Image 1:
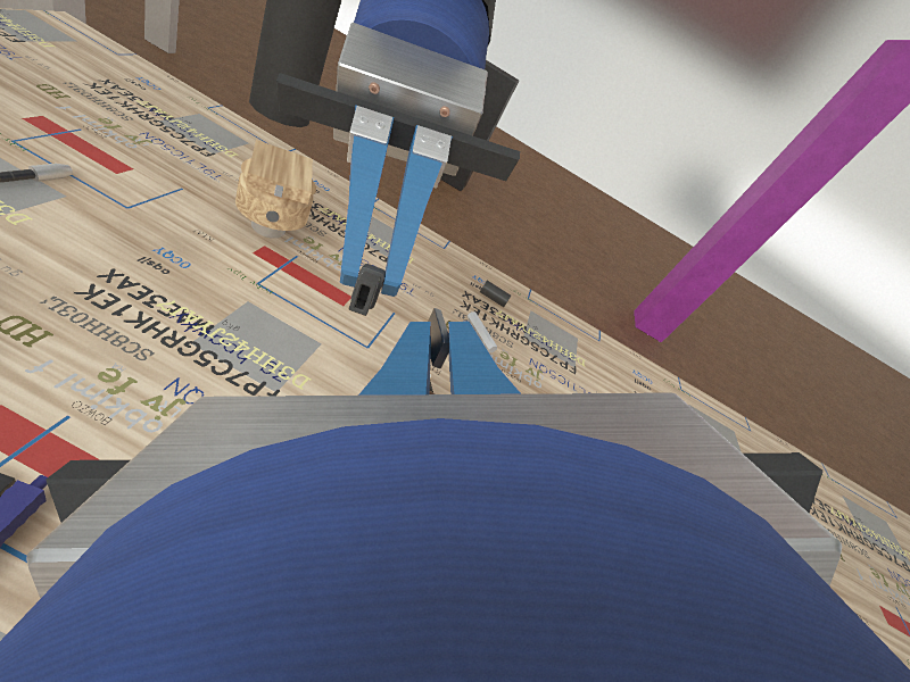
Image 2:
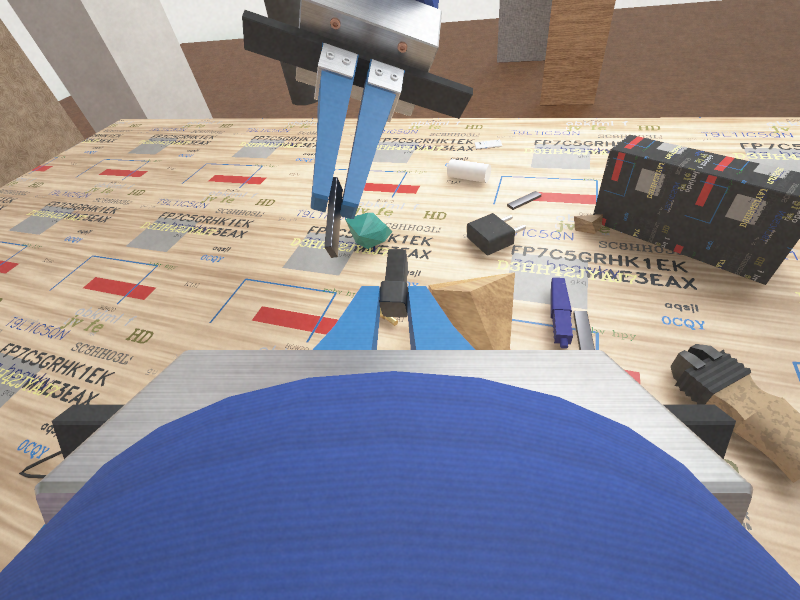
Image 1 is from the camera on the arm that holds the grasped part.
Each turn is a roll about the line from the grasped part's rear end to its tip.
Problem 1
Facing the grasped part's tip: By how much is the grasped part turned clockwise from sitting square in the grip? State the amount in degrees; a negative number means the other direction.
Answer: -26
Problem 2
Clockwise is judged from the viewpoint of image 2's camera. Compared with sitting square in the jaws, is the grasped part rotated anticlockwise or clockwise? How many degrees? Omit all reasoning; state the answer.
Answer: 26° anticlockwise
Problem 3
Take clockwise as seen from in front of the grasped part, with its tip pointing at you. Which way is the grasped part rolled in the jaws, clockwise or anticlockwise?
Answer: Anticlockwise
